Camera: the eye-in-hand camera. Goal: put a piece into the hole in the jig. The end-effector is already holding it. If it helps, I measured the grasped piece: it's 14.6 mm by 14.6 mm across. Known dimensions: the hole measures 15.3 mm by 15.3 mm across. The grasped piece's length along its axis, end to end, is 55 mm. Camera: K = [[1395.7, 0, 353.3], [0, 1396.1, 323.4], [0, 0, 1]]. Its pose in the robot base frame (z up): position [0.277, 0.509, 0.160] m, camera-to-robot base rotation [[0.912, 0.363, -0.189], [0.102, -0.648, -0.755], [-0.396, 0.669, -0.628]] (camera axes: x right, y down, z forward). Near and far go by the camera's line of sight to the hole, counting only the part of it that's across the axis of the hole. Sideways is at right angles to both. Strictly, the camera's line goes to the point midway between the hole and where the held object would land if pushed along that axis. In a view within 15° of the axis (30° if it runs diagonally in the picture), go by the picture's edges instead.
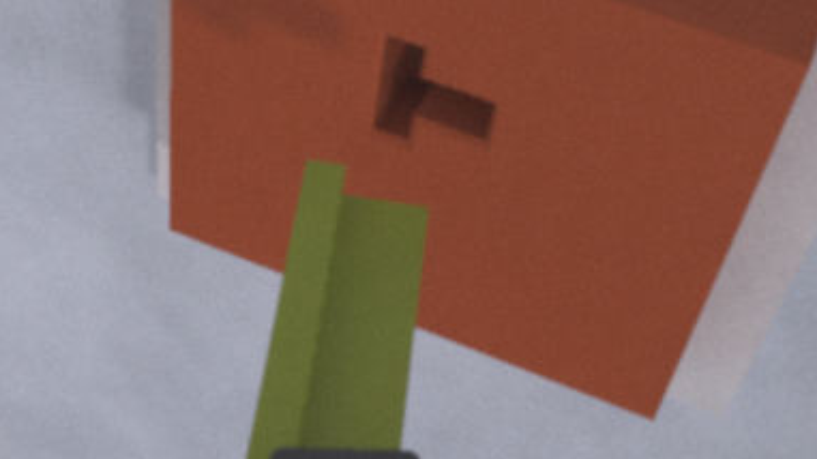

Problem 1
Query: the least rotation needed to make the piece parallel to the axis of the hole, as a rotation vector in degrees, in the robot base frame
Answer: [0, -17, 0]

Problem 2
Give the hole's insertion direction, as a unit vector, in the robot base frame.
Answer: [0.00, 0.00, -1.00]

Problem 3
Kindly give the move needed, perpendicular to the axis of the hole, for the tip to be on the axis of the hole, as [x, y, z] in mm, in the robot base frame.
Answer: [0.0, -0.1, 0.0]

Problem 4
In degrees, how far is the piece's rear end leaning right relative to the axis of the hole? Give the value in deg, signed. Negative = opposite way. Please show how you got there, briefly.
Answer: Tip at [364, 212]
30 mm back along its center line: [331, 416]
If it were straight, that would be at [250, 393]
The difference has a component of 81.0 px right
At about 9.71 px/mm, that's 81.0 / 9.71 = 8.3 mm
Its rear end leans asin(8.3 / 30) = 16° that way, so its tip points left
So: 16

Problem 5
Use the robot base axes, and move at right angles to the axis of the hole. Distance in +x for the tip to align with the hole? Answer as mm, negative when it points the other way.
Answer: 0.0

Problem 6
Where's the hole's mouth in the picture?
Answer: [432, 105]

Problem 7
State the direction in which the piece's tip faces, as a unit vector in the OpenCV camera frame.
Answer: [0.12, -0.75, 0.66]

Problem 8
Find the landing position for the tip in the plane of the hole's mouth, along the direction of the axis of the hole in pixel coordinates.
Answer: [432, 105]

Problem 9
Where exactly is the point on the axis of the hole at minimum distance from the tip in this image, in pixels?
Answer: [364, 213]

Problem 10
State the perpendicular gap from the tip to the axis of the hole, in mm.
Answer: 0.1
